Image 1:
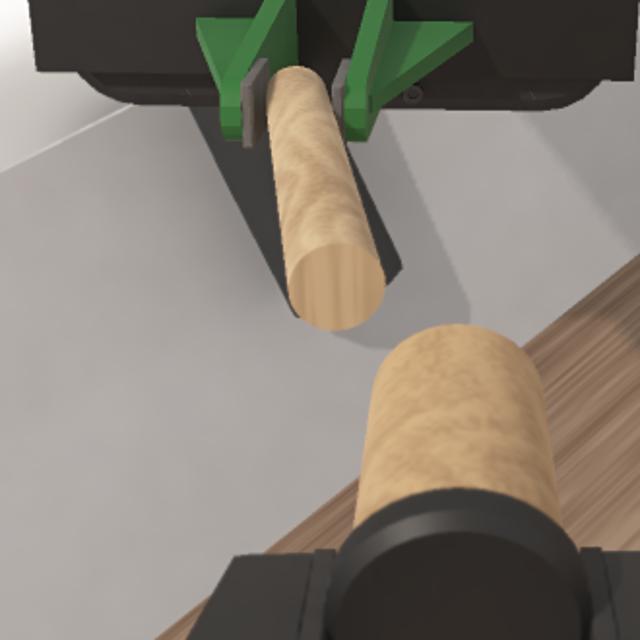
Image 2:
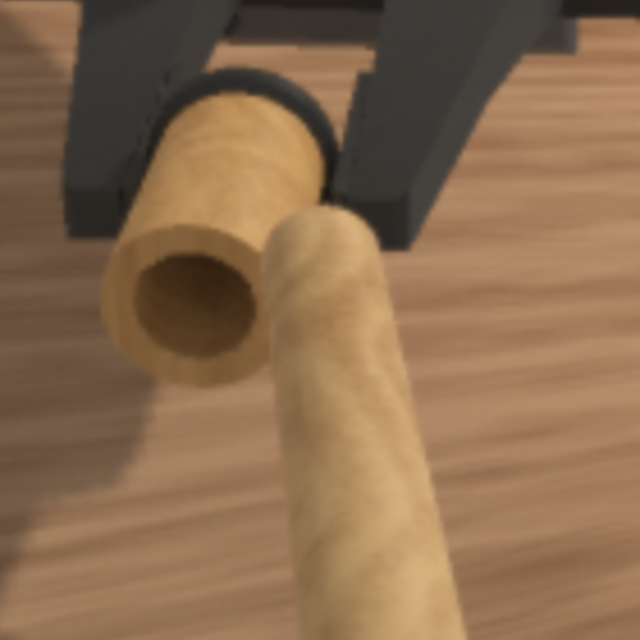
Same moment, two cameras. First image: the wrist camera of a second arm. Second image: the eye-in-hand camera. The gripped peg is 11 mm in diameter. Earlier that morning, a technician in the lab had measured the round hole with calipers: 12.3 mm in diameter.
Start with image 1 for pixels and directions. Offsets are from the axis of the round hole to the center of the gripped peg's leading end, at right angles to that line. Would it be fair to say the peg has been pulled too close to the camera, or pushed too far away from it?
pulled
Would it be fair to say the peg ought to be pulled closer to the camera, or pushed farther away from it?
pushed
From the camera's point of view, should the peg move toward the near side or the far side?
Toward the far side.
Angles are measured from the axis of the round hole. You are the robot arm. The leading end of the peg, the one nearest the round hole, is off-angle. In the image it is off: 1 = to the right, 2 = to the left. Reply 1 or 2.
1
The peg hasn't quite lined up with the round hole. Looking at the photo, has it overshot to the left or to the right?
It has overshot to the left.
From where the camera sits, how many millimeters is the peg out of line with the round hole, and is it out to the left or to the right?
14.7 mm, to the left
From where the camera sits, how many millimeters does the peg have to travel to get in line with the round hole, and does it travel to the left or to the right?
14.7 mm, to the right
